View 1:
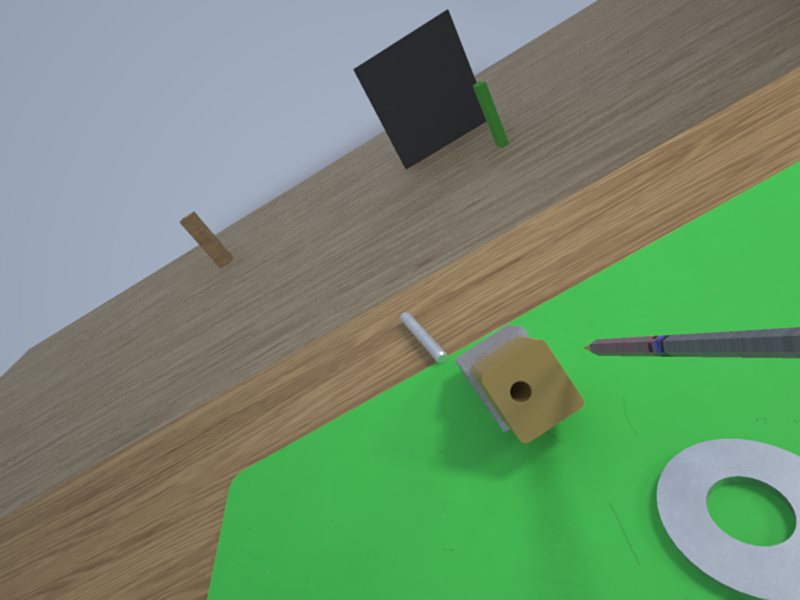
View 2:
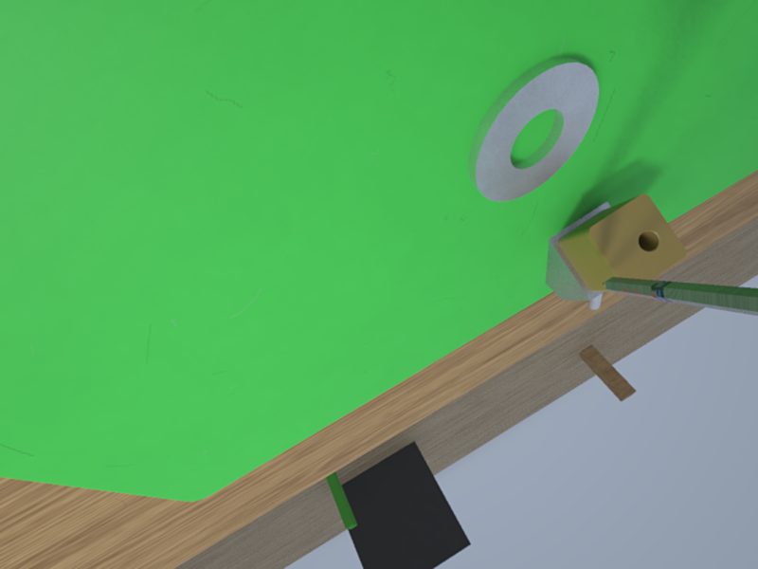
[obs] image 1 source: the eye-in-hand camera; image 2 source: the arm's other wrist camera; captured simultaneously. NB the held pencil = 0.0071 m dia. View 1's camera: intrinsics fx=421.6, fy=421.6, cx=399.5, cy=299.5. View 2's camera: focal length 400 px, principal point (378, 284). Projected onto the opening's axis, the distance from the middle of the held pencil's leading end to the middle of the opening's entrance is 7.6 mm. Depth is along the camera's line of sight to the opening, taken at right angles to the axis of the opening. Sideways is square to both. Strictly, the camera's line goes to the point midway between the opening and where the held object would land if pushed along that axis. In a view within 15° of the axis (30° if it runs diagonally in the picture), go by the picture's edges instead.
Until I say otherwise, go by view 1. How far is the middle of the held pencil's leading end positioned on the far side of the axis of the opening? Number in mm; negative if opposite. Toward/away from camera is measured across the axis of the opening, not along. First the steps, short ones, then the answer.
View 1: leading end at (585, 347), opening at (520, 392)
View 2: leading end at (603, 283), opening at (649, 241)
Let g be the gap along the axis, d the offset away from view 1's camera, and s the offset downward in view 1
s ≈ -29.5 mm
In view 1 it looks 11.9 mm out along the axis: 0.3 g + 0.93 d + 0.22 s = 11.9
In view 2 it looks -21.4 mm out along the axis: 0.55 g - 0.69 d + 0.46 s = -21.4
Solving: g = 7.5 mm, d = 17.3 mm
=> 17.3

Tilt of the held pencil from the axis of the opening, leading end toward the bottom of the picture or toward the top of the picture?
down

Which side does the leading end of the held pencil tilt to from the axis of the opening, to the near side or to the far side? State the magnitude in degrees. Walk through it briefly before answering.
Leading end at (585, 347)
50 mm back along its center line: (663, 346)
If it were straight, that would be at (648, 359)
The difference has a component of 9.6 px to the far side
At about 3.08 px/mm, that's 9.6 / 3.08 = 3.1 mm
Its back end leans asin(3.1 / 50) = 4° that way, so its leading end points to the near side
=> near side, 4°
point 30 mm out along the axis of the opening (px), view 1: (541, 406)
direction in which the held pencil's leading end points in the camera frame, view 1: [-0.08, 0.12, 0.99]
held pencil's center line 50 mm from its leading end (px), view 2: (665, 291)
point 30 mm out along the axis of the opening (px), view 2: (696, 230)
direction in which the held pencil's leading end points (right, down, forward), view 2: [0.12, -0.05, 0.99]
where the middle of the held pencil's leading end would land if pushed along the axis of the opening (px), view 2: (595, 284)
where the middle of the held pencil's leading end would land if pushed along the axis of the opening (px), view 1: (578, 346)

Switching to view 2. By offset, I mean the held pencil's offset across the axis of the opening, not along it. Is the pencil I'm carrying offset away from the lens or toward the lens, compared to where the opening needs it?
It's offset toward the lens.

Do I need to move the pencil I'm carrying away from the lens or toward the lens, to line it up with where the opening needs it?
I need to move it away from the lens.
